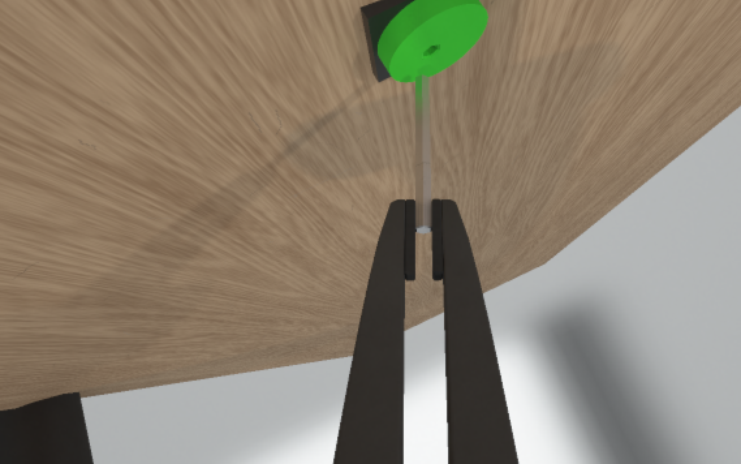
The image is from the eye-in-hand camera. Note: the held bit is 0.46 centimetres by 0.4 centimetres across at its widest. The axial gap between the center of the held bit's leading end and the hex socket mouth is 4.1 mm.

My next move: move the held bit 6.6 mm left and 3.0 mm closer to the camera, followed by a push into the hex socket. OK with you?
Not yet. That move goes the wrong way. Tilt the held bit's back end 24° right and 23° farther from the camera, pivoting on its tip. Turn it 4° counterclockwise, as seen from its back end. Shift the held bit 6.6 mm right and 3.0 mm closer to the camera. Then push it straight in.
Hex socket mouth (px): (431, 51)
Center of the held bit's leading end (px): (422, 79)
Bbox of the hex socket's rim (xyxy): [424, 46, 438, 57]
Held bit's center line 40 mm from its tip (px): (423, 202)
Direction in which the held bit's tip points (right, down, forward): [-0.03, -0.82, 0.56]
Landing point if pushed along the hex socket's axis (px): (414, 68)
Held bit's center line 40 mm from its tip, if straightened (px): (497, 194)
